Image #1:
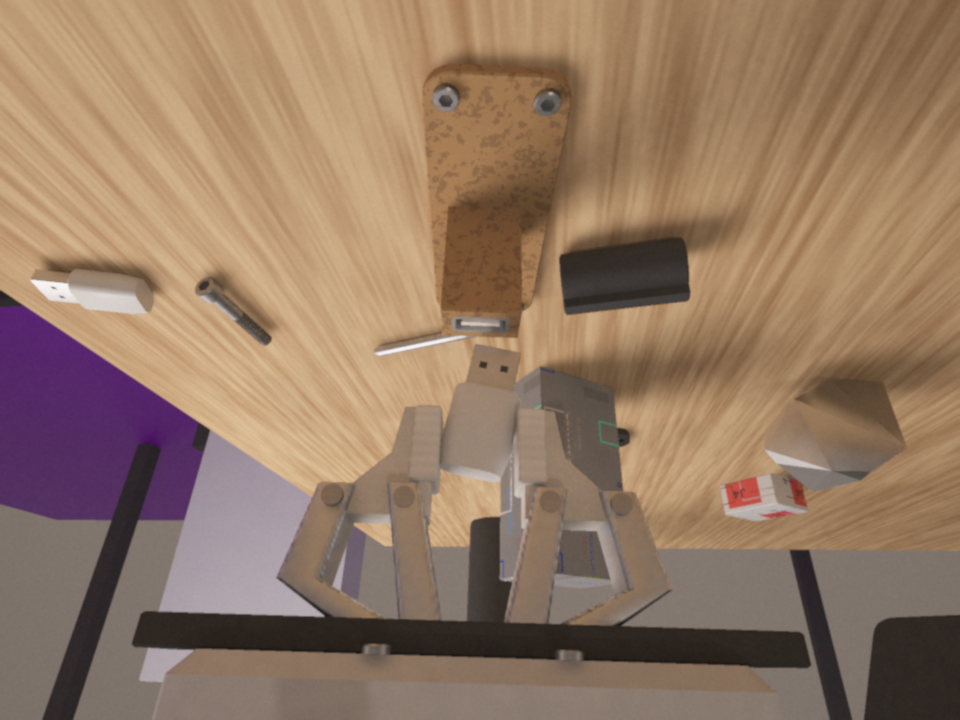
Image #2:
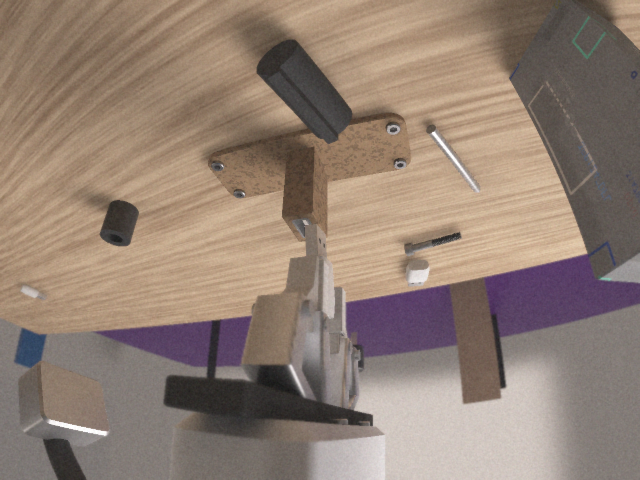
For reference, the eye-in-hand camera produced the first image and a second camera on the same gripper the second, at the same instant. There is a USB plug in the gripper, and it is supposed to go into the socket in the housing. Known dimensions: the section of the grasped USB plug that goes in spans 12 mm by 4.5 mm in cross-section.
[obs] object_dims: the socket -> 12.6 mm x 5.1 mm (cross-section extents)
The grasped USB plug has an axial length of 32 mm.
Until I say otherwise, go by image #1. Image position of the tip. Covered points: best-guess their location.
(497, 351)
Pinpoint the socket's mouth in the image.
(480, 325)
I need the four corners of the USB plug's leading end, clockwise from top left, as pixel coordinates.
(475, 342), (521, 352), (520, 360), (474, 351)
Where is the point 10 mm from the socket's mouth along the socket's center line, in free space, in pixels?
(479, 359)
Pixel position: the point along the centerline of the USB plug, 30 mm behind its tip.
(472, 462)
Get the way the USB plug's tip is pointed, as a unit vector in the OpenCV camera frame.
[0.21, -0.86, 0.46]
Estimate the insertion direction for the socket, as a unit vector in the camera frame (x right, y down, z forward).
[0.03, -0.88, 0.48]
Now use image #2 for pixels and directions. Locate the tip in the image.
(315, 229)
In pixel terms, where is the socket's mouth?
(305, 228)
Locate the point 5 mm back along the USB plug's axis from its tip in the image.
(316, 242)
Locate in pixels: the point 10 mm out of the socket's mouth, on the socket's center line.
(304, 250)
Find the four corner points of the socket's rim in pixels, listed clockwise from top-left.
(293, 221), (306, 219), (316, 235), (304, 237)
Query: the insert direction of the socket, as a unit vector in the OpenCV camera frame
[0.01, -0.87, 0.50]
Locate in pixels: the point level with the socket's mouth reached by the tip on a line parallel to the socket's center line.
(315, 219)
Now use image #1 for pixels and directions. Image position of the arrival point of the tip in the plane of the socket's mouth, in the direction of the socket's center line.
(498, 337)
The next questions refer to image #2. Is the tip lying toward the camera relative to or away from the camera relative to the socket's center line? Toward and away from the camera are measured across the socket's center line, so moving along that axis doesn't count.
toward
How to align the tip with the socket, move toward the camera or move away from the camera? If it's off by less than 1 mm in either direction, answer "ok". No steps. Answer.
away
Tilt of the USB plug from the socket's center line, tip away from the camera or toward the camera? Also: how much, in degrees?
toward, 10°
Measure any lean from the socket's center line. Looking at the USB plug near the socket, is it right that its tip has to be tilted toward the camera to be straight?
No
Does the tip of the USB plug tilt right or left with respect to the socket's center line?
left
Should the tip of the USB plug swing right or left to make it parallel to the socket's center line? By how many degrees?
right, 4°
